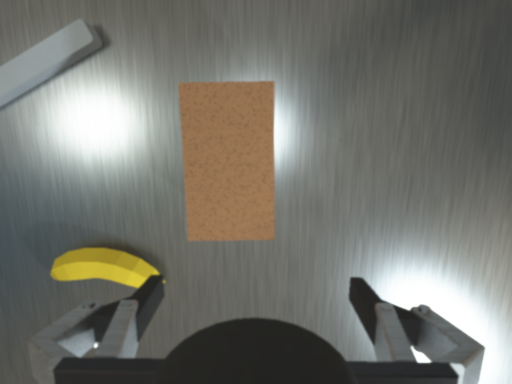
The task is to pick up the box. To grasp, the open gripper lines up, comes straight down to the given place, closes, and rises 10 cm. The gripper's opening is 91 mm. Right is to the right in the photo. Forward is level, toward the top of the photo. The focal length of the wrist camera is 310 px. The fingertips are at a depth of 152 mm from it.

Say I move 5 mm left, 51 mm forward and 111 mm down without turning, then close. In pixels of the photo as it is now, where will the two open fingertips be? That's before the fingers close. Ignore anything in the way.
(194, 157) and (307, 159)

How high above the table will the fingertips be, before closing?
56 mm

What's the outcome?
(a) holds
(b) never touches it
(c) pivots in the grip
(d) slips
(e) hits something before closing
e

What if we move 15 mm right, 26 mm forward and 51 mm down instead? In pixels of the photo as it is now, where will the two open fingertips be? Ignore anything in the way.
(208, 207) and (351, 209)

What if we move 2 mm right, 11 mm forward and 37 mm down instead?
(183, 237) and (335, 238)

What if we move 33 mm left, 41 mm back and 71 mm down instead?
(151, 287) and (273, 288)

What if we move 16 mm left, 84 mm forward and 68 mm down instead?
(161, 115) and (301, 116)
